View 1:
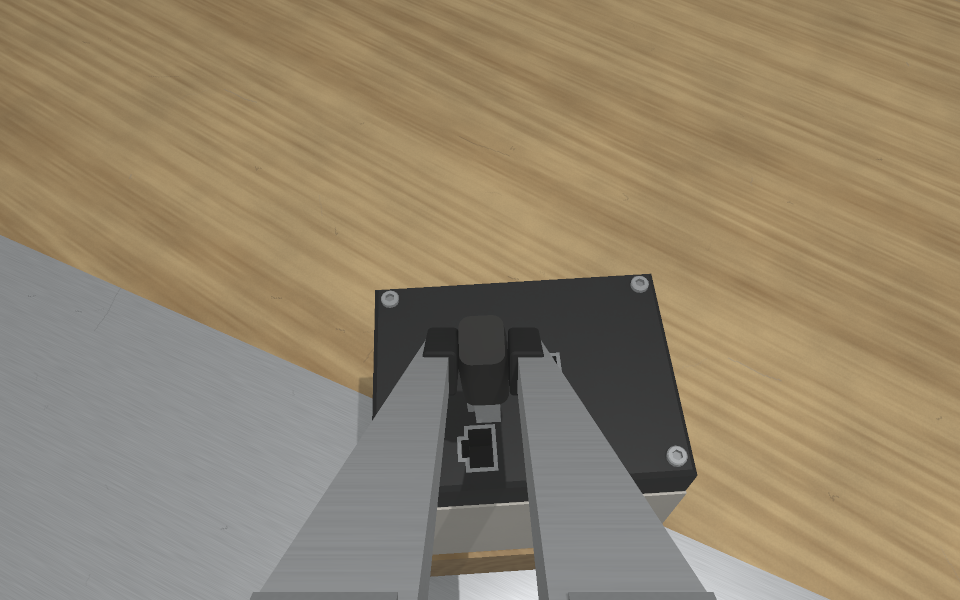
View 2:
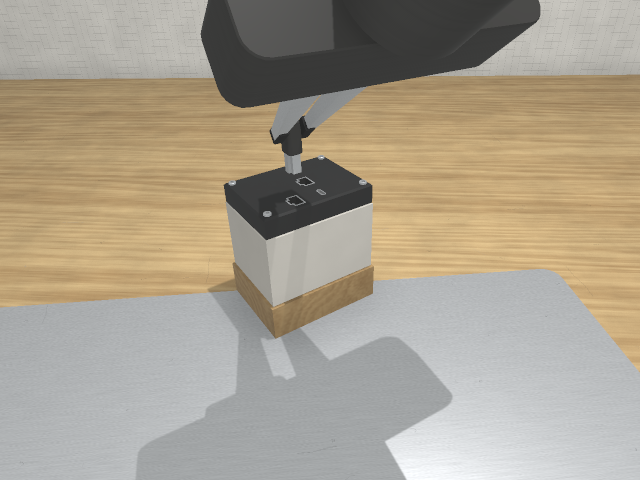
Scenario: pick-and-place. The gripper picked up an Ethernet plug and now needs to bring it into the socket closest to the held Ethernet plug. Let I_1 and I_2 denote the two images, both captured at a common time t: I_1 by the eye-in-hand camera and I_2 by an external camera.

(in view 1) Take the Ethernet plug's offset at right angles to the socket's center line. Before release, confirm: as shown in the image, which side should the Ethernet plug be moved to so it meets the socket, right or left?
Left

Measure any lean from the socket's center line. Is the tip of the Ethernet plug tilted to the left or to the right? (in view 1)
The tip is tilted to the right.

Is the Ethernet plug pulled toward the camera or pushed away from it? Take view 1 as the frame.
pushed

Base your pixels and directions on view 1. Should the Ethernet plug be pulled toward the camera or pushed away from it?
pulled

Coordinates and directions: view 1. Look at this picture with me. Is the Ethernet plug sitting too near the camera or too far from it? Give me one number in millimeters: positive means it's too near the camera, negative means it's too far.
-5.0 mm
